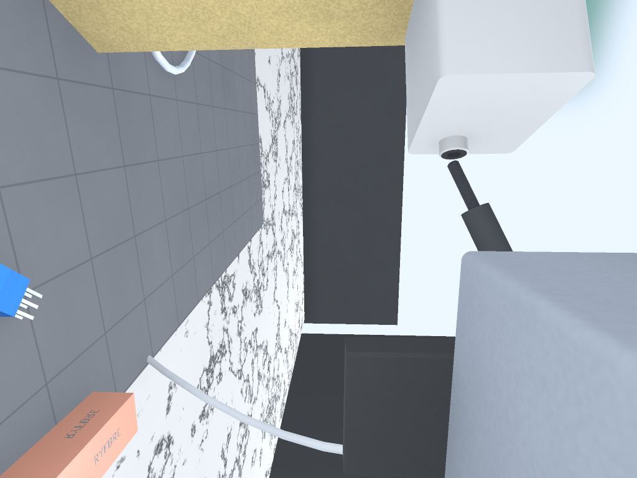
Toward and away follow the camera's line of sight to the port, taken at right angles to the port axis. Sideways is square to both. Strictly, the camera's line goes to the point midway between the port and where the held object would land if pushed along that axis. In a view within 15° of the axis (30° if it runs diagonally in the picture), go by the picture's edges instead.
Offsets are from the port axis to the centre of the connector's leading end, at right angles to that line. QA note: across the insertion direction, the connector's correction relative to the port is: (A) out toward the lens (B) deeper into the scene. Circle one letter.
A
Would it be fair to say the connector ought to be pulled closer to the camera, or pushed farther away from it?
pulled
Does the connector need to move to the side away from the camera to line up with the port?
No
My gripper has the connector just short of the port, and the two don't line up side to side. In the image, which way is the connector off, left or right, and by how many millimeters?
Left, 0.7 mm
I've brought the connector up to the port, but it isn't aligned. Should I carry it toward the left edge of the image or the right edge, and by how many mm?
The right edge, 0.7 mm
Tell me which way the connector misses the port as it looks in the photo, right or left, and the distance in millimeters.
Left, 0.7 millimeters
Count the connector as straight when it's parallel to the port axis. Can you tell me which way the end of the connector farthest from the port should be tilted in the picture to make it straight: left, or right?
Left
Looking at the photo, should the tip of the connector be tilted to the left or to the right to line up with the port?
To the right.
